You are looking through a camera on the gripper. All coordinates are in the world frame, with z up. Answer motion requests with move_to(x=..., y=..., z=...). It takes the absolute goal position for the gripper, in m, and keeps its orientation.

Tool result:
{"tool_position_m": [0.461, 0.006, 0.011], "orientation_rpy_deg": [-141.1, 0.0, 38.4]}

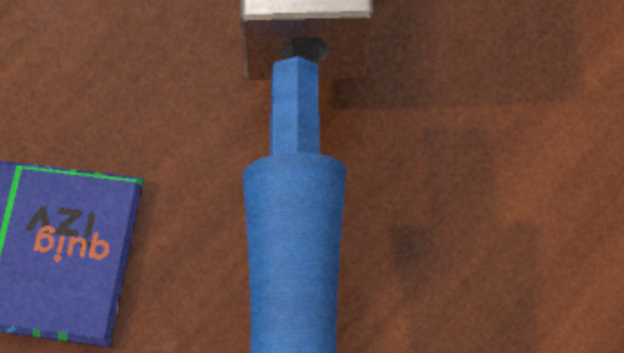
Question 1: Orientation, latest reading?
[-141.1, 0.0, 38.4]

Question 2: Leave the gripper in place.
move_to(x=0.461, y=0.006, z=0.011)
